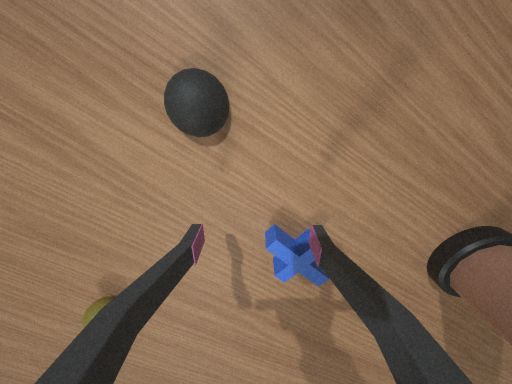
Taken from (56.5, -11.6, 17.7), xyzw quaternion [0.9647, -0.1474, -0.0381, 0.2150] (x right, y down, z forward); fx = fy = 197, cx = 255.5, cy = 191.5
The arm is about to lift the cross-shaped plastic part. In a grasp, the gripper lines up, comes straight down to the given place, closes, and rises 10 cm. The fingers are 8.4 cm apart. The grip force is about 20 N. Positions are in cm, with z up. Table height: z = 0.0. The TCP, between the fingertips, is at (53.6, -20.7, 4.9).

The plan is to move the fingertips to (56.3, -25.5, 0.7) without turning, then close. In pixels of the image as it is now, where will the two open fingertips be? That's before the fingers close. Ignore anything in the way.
(255, 237) and (334, 238)

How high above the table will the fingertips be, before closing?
0.7 cm

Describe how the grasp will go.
It's held firmly, and lifts cleanly.

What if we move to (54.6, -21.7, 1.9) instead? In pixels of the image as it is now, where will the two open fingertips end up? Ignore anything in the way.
(225, 218) and (314, 219)

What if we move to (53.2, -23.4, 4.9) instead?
(213, 258) and (311, 259)

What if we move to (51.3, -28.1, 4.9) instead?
(213, 297) and (300, 299)

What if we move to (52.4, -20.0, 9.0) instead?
(163, 269) and (303, 270)
